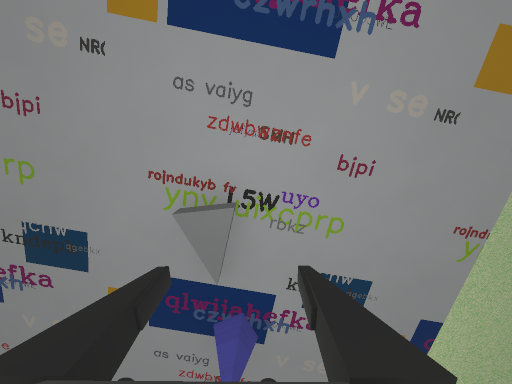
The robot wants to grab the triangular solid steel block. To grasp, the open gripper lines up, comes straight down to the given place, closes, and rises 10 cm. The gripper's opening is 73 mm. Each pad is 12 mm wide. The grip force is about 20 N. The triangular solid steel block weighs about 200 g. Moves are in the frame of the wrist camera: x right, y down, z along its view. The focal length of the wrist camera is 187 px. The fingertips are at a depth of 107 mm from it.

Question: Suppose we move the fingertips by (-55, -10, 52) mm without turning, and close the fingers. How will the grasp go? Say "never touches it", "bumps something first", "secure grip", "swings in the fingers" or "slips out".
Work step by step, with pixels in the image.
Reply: Open fingertips: (134, 236) and (219, 235)
Their height above the table: 8 mm
Way in: a finger hits the triangular solid steel block at (217, 232).
Answer: bumps something first

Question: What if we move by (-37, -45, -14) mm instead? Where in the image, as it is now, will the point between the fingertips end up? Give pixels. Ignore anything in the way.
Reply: (157, 197)

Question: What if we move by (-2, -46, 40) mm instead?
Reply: (237, 193)

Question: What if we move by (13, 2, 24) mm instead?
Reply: (255, 262)
